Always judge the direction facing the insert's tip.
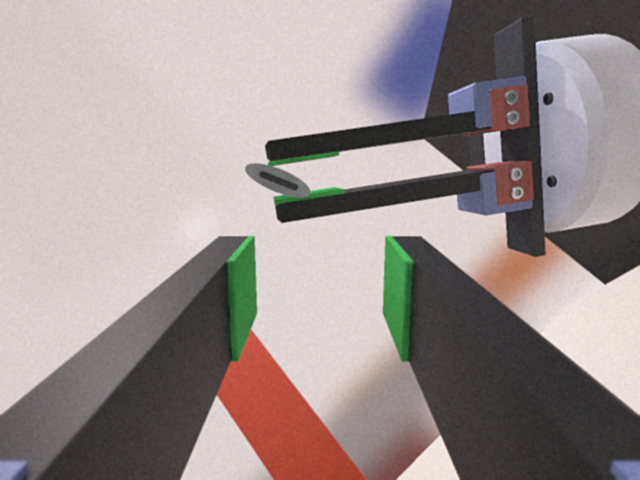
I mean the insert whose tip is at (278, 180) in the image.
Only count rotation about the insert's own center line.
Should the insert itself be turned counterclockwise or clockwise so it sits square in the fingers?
counterclockwise
